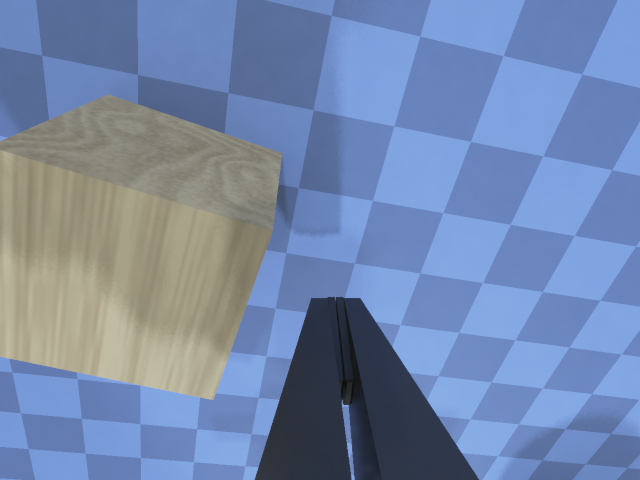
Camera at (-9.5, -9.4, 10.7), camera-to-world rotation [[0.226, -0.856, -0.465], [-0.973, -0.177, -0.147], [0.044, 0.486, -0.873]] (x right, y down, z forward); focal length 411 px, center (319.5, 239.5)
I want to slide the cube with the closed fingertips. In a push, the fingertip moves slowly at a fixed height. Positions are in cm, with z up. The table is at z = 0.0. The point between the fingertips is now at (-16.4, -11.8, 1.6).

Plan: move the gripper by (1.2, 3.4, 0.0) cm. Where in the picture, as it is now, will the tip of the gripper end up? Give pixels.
(215, 251)

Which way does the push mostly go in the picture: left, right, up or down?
left

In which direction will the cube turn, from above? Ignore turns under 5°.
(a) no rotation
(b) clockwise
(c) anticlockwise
a
